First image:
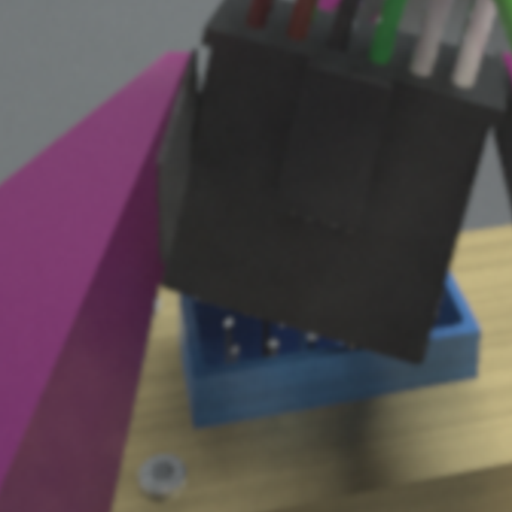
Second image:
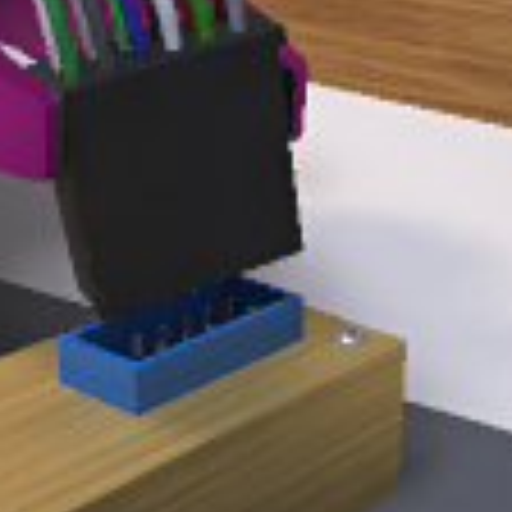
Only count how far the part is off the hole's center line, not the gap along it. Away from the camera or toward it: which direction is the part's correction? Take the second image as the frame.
Toward the camera.
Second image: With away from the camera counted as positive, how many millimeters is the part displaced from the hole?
5 mm
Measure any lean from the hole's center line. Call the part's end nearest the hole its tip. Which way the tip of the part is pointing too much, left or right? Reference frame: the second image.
It points too much to the right.
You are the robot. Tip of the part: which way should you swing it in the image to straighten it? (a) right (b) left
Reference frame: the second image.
b
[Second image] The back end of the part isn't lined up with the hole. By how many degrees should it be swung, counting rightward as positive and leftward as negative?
+8.5°
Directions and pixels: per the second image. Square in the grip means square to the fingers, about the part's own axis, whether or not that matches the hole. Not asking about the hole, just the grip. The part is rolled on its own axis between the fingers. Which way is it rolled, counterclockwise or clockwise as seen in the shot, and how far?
Clockwise, 8.8°
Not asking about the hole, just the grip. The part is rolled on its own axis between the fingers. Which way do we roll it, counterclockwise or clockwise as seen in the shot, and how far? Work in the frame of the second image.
Counterclockwise, 8.8°
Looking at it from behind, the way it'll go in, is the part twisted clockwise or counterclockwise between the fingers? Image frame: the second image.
clockwise
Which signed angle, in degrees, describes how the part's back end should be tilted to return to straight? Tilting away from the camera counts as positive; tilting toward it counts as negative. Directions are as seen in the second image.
+7.7°
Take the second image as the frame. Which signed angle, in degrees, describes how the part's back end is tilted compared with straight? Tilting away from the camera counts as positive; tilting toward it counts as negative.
-7.7°
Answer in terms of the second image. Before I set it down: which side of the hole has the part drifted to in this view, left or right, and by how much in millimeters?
Right, 1 millimeter
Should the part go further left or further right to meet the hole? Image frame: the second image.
left
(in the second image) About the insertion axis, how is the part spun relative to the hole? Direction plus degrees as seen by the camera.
CW 23.7°
